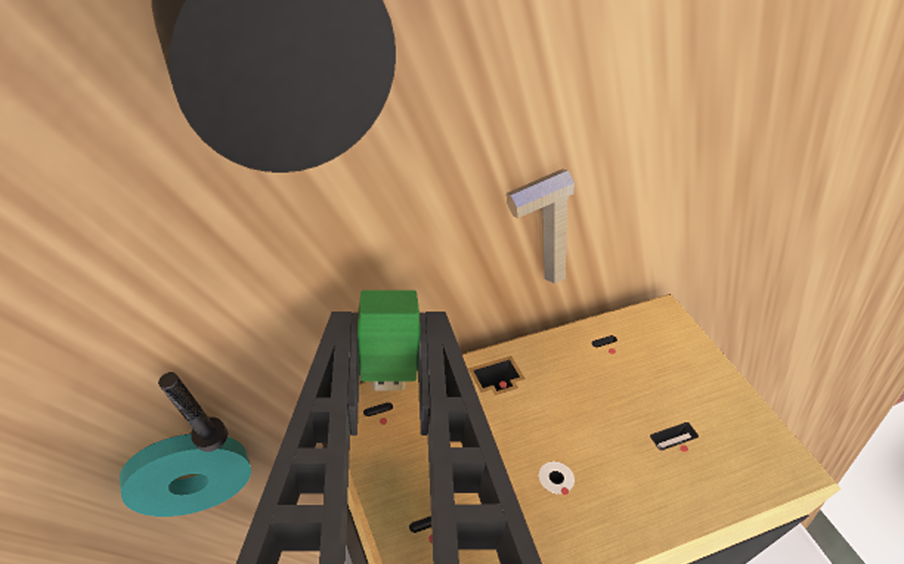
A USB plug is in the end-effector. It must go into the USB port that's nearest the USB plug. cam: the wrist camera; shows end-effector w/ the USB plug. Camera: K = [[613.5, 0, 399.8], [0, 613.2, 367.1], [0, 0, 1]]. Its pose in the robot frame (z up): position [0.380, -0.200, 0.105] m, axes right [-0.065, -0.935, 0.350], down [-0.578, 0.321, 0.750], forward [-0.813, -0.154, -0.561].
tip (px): (388, 386)
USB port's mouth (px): (378, 409)
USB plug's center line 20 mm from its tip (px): (388, 334)
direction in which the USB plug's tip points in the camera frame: [-0.02, 0.60, 0.80]
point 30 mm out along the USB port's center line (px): (376, 339)
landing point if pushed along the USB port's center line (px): (388, 425)
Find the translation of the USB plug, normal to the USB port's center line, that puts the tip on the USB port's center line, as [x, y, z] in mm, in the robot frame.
[0.1, 0.9, -5.7]
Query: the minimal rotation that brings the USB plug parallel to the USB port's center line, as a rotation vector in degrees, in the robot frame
[0, 0, 0]
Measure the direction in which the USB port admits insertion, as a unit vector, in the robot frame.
[-1.00, 0.09, 0.00]
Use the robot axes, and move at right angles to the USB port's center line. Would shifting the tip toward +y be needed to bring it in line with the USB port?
yes
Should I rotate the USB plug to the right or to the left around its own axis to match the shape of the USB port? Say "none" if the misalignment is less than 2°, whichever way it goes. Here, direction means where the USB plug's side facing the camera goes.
right
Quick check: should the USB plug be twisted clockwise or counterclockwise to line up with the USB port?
counterclockwise
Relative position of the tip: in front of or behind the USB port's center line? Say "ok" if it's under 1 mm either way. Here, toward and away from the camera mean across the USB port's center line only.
in front
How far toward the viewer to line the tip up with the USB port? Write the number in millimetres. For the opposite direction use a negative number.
-5
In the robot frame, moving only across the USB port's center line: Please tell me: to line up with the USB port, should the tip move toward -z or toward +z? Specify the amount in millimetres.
6 mm -z
